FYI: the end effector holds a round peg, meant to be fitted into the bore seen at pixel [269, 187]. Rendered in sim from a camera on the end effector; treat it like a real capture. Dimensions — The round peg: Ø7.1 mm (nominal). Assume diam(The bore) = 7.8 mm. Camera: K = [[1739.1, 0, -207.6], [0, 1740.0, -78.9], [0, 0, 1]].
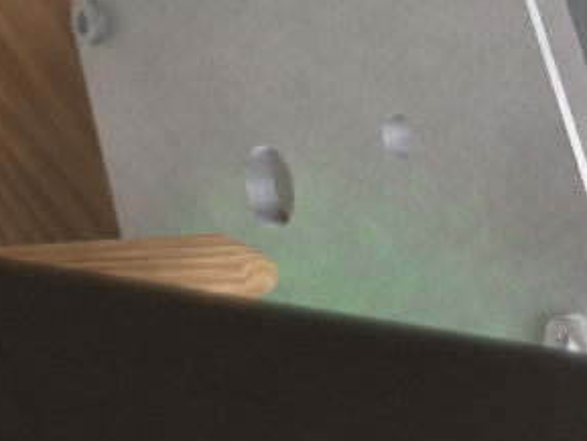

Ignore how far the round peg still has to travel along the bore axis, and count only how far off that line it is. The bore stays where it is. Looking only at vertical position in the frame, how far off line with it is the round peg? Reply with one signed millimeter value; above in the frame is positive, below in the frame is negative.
-7.3 mm
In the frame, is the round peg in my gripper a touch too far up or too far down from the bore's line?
down
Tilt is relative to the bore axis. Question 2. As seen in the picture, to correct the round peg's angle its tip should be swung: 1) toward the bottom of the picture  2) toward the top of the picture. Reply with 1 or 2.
2
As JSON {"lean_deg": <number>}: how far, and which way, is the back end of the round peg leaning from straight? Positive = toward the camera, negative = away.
{"lean_deg": -5}
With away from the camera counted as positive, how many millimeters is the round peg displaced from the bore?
-12.7 mm
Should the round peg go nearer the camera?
No
